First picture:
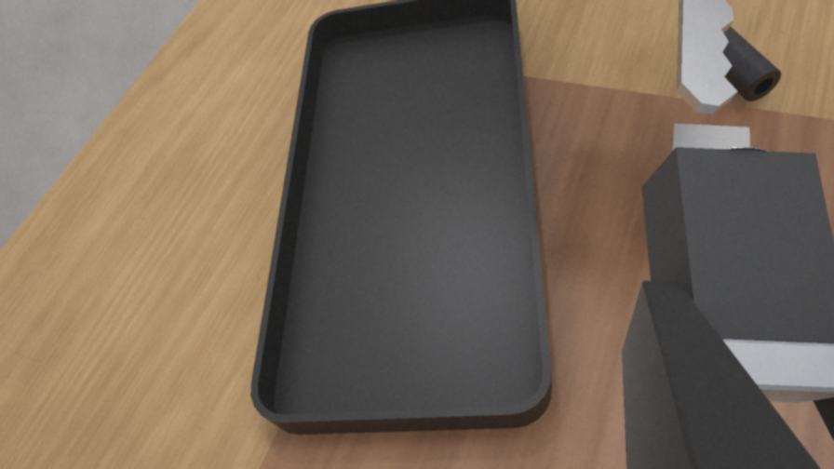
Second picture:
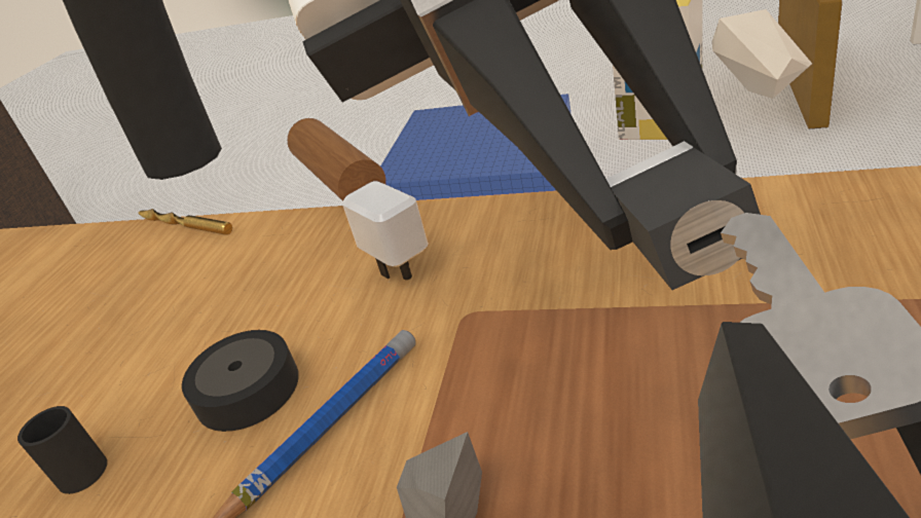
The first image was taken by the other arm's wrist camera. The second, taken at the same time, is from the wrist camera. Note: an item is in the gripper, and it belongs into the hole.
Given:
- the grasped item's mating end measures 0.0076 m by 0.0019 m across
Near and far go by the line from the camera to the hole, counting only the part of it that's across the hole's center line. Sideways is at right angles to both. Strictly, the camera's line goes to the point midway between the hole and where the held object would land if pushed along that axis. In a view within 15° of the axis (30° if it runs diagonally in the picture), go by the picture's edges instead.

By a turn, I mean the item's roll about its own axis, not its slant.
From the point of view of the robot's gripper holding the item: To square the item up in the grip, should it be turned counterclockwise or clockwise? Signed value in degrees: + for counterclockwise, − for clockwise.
-27

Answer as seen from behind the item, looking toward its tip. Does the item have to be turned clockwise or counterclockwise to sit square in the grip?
clockwise
